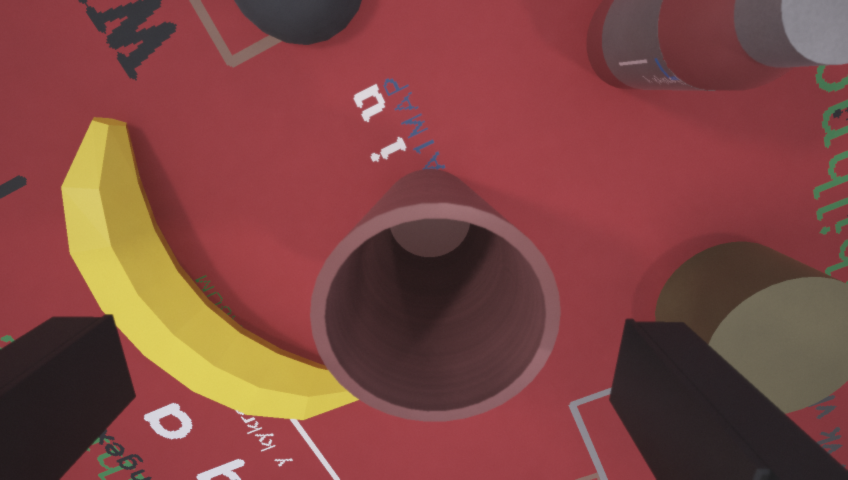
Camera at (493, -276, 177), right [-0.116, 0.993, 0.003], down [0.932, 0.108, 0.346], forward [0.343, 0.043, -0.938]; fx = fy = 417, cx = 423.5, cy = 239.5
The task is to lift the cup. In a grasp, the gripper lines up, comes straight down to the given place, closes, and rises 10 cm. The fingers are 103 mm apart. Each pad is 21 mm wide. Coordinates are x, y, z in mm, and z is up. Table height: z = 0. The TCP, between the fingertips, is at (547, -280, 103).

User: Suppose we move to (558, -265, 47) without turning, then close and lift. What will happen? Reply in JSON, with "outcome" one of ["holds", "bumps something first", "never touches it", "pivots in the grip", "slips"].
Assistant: {"outcome": "holds"}

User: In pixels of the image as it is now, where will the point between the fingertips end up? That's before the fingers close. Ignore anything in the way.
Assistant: (433, 288)

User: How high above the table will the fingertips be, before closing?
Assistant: 47 mm

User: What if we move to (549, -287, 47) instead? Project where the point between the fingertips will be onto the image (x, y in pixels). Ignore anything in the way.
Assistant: (370, 258)

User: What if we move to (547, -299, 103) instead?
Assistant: (281, 349)

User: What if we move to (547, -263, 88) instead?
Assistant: (450, 327)

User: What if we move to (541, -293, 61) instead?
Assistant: (347, 252)
